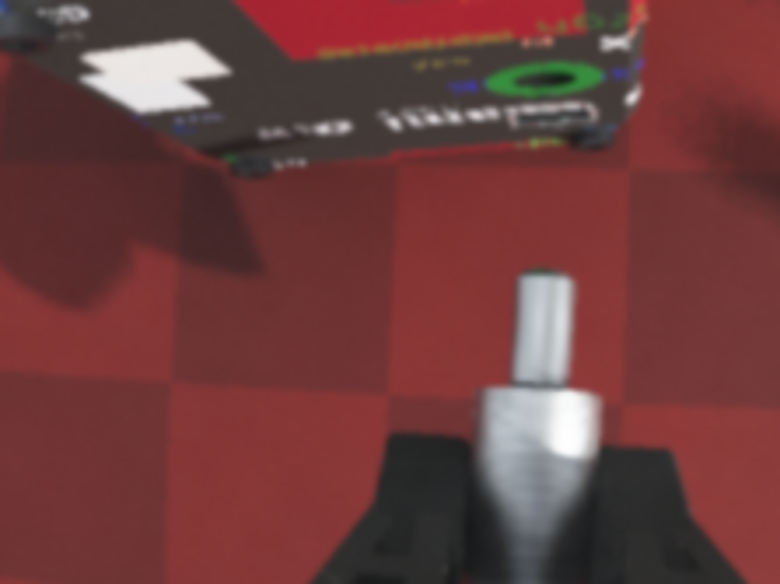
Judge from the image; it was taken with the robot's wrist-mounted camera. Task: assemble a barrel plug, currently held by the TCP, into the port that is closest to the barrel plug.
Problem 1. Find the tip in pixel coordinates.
[546, 272]
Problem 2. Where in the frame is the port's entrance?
[544, 79]
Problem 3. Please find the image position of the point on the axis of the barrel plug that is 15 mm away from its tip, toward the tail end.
[535, 438]
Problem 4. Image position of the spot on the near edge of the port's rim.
[543, 71]
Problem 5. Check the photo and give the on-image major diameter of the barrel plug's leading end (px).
42 px
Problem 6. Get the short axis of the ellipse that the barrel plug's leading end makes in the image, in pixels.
7 px
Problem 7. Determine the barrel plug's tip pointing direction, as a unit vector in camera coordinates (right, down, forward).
[0.07, -0.98, 0.18]
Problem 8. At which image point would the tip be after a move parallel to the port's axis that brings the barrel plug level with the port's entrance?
[532, 72]
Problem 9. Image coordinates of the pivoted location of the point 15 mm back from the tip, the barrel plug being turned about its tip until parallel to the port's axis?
[556, 438]
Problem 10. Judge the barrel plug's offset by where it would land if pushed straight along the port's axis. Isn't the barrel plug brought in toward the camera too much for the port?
Yes
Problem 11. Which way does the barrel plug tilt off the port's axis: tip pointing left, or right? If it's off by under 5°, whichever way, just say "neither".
Right
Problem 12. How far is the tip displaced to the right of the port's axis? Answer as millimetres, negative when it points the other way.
-1.1
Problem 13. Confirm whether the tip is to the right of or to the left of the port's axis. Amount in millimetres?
Left, 1.1 mm
